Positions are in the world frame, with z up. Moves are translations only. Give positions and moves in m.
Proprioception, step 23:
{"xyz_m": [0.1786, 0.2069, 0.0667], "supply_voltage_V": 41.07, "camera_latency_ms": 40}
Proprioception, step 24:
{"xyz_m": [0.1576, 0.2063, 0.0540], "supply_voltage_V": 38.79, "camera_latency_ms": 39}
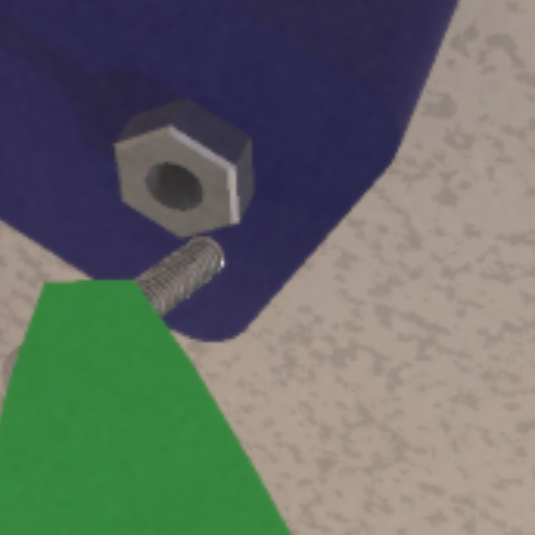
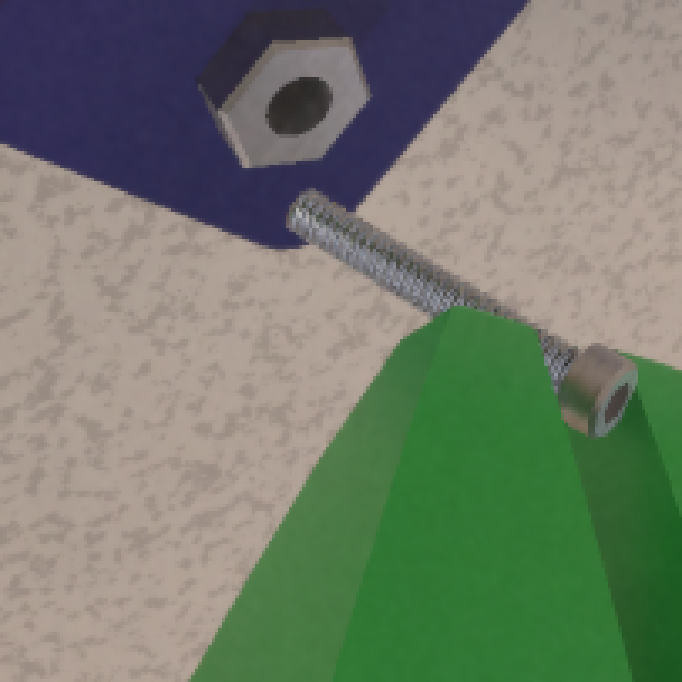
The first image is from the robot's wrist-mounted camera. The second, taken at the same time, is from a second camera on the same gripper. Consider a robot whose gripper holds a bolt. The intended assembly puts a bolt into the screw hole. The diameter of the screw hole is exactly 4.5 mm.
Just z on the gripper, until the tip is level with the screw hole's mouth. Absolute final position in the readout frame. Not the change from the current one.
[0.1576, 0.2063, 0.0490]
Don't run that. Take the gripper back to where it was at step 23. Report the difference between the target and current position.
[0.0210, 0.0006, 0.0127]
